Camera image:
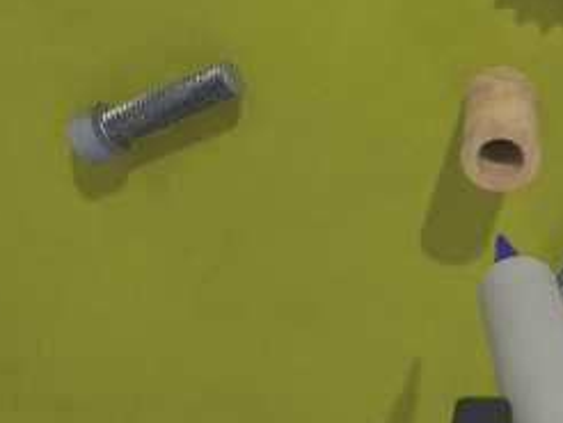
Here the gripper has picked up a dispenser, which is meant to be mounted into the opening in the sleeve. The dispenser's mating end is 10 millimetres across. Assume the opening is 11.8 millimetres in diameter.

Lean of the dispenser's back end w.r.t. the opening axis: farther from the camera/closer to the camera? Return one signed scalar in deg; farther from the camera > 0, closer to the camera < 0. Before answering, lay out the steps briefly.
Tip at (500, 238)
50 mm back along its center line: (535, 349)
If it were straight, that would be at (497, 402)
The difference has a component of 46.7 px closer to the camera
At about 3.92 px/mm, that's 46.7 / 3.92 = 11.9 mm
Its back end leans asin(11.9 / 50) = 14° that way, so its tip points farther from the camera
Answer: -14

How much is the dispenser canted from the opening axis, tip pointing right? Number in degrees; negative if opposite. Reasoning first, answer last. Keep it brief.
Tip at (500, 238)
50 mm back along its center line: (535, 349)
If it were straight, that would be at (497, 402)
The difference has a component of 35.5 px right
At about 5.46 px/mm, that's 35.5 / 5.46 = 6.5 mm
Its back end leans asin(6.5 / 50) = 7° that way, so its tip points left
Answer: -7

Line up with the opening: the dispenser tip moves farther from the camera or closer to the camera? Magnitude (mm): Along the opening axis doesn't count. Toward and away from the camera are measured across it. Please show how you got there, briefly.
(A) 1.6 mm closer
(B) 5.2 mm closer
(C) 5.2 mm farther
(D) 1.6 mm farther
Tip at (500, 238), opening at (500, 158)
Gap along the axis ≈ 25.5 mm
Pushed straight in, it lands at (501, 176)
Its miss has a component of 17.6 px farther from the camera
Scale that way ≈ 3.37 px/mm
Offset = 17.6 / 3.37 = 5.2 mm
Answer: B

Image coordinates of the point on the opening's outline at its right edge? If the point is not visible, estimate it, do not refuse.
(524, 159)

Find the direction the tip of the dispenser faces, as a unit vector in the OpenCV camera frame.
[-0.14, -0.34, 0.93]

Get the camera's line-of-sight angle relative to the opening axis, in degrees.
33°

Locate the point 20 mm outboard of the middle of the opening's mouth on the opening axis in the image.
(499, 206)
